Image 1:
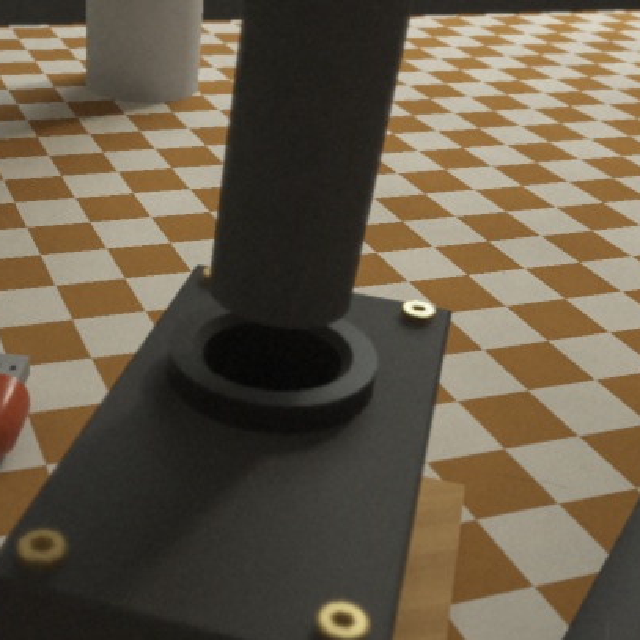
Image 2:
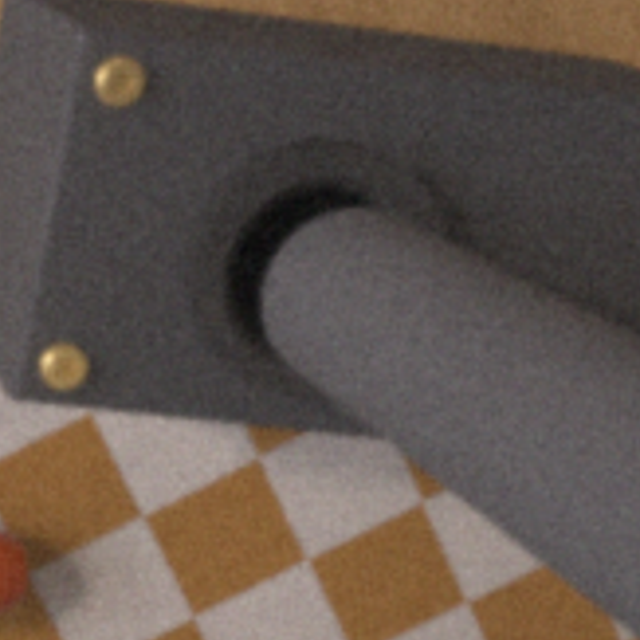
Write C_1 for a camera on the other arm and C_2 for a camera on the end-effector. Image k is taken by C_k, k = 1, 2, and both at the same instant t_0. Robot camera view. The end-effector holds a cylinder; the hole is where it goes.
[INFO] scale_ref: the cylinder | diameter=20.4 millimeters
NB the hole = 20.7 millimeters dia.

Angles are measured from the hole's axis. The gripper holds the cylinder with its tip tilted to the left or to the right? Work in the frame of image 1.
The tip is tilted to the left.
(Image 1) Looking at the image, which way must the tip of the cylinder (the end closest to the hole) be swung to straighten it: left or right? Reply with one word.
right
